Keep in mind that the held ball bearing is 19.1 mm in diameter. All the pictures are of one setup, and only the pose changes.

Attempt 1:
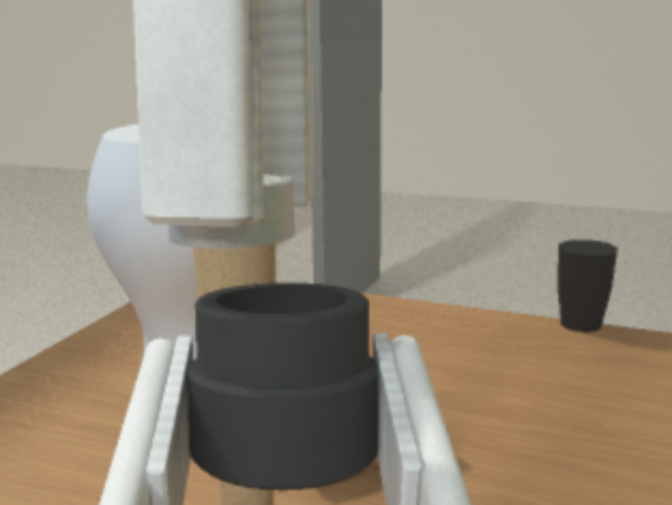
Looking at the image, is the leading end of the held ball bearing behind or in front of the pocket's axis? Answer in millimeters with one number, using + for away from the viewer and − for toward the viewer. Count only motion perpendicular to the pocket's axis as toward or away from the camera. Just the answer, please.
4

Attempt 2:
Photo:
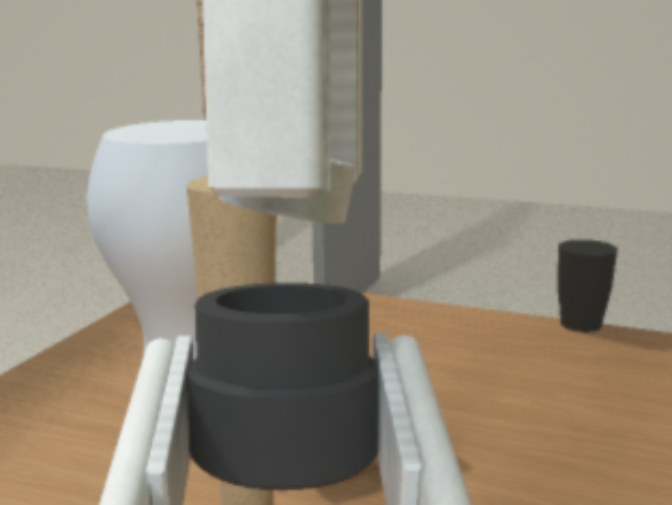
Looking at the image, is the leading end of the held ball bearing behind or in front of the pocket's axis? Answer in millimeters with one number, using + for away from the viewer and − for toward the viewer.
2
